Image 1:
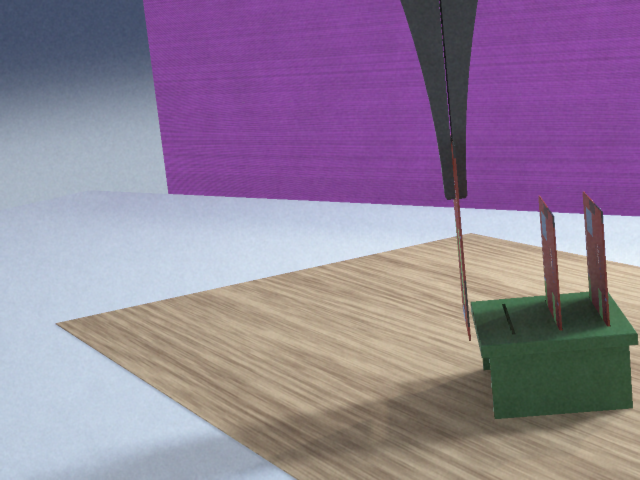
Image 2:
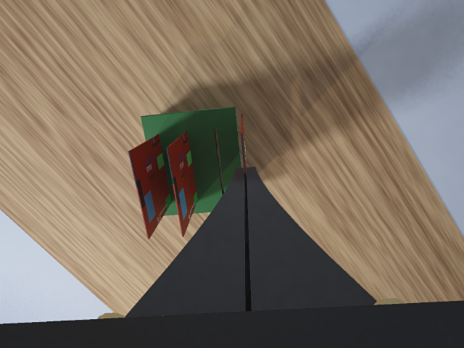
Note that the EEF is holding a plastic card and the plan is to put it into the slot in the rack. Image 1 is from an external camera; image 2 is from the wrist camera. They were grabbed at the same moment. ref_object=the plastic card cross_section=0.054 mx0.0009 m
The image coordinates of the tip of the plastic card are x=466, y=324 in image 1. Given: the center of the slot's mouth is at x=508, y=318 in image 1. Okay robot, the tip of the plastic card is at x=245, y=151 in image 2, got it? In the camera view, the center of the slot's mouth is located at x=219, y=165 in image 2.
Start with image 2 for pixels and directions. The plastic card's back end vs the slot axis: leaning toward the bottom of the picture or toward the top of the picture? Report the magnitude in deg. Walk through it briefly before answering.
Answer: Tip at x=245, y=151
50 mm back along its center line: x=246, y=172
If it were straight, that would be at x=246, y=172
The difference has a component of 0.0 px toward the top of the picture
At about 1.76 px/mm, that's 0.0 / 1.76 = 0.0 mm
Its back end leans asin(0.0 / 50) = 0° that way
Answer: 0°
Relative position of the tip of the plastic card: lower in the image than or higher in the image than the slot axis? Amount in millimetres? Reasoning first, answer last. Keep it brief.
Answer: Tip at x=245, y=151, slot at x=219, y=165
Gap along the axis ≈ 1.3 mm
Pushed straight in, it lands at x=245, y=151
Its miss has a component of 14.9 px toward the top of the picture
Scale that way ≈ 1.33 px/mm
Offset = 14.9 / 1.33 = 11.2 mm
Answer: higher, 11.2 mm
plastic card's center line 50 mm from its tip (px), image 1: x=457, y=217
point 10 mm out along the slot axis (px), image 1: x=506, y=297
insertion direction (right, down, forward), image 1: [0.10, 0.98, 0.19]
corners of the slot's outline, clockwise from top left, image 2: x=214, y=129, x=216, y=129, x=224, y=198, x=222, y=199
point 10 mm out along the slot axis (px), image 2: x=218, y=169
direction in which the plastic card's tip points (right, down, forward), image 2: [0.04, -0.31, 0.95]
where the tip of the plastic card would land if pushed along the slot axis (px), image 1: x=467, y=327
